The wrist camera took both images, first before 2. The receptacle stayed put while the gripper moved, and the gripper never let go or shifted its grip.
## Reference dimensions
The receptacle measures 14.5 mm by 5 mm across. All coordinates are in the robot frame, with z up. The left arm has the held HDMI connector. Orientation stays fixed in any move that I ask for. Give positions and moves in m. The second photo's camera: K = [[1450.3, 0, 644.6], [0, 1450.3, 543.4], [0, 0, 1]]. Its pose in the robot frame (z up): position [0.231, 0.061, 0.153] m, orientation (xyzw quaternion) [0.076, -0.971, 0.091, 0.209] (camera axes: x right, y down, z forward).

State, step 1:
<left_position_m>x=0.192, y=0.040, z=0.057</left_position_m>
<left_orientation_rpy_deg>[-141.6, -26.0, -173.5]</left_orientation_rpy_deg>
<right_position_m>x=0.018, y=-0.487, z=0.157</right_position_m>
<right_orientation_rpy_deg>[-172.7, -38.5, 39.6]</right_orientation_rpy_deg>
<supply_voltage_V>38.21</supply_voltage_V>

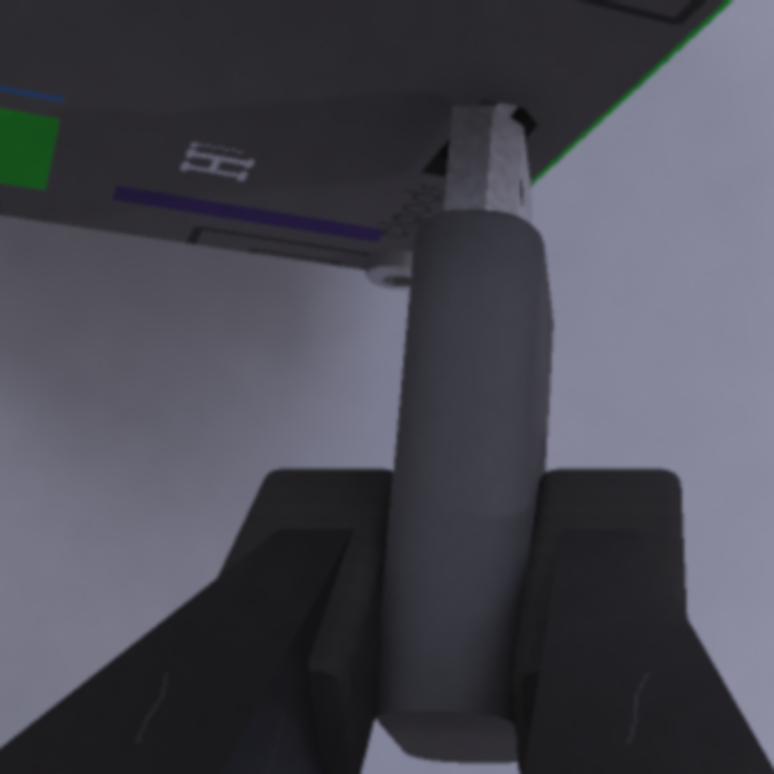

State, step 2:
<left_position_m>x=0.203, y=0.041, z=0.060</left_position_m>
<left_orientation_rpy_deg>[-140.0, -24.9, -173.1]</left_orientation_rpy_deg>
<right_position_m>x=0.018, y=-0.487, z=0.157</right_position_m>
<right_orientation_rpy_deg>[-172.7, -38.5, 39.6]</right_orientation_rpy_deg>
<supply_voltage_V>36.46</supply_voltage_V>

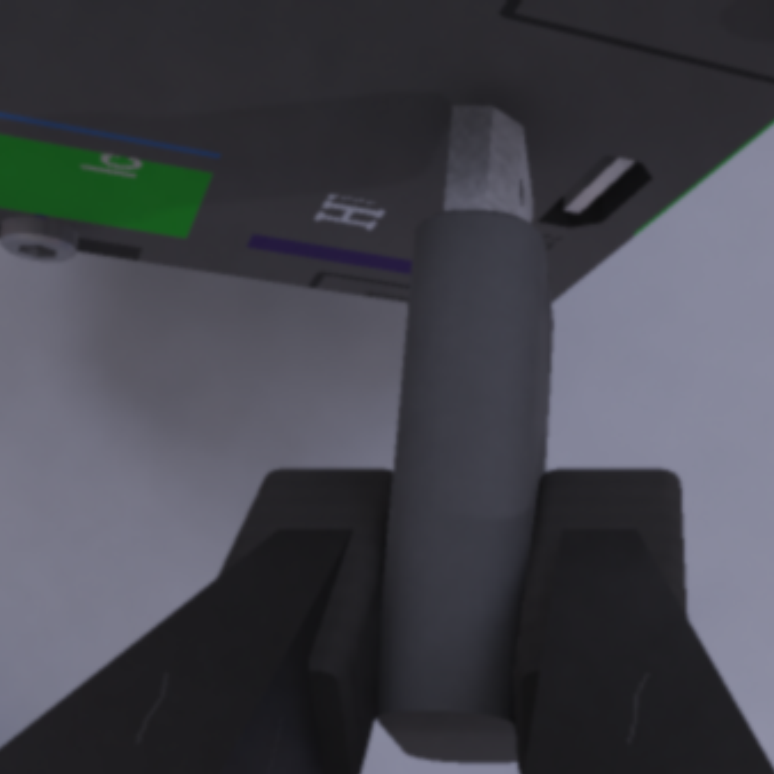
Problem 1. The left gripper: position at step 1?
x=0.192, y=0.040, z=0.057
